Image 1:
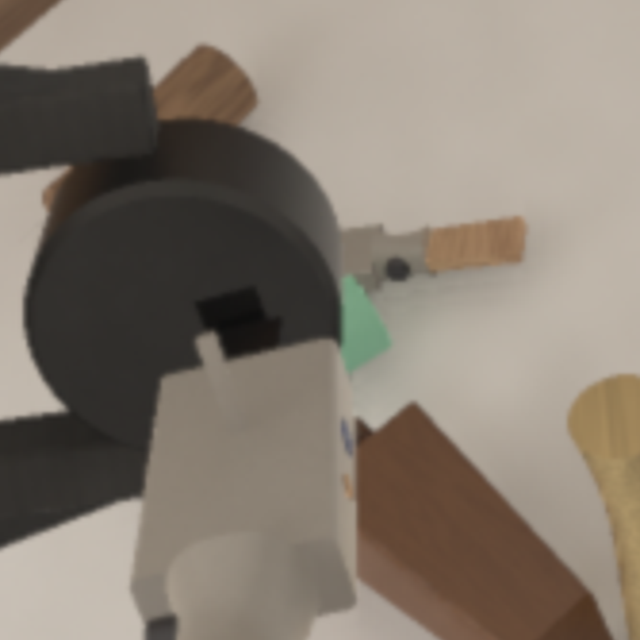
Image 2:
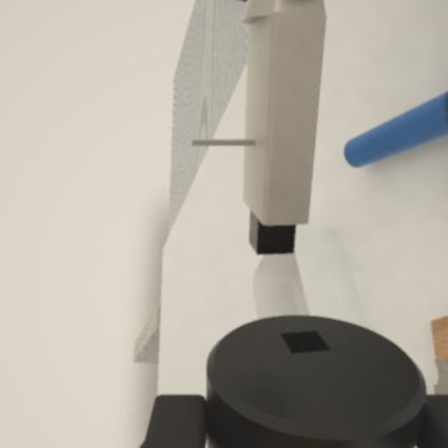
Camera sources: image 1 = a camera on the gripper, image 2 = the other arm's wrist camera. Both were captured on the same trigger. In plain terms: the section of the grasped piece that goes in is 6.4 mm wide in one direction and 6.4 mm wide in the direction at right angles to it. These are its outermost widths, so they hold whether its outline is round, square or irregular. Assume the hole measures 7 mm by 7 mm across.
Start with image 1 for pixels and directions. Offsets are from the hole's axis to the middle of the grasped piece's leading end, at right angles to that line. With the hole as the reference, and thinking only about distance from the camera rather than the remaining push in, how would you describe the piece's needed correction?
Further from the camera
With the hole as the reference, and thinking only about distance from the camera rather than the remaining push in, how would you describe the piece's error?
Closer to the camera than the target
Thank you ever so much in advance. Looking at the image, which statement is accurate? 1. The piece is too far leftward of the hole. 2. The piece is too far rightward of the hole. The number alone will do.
2
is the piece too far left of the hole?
no
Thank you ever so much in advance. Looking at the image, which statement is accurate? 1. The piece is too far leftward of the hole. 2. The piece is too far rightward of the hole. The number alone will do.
2
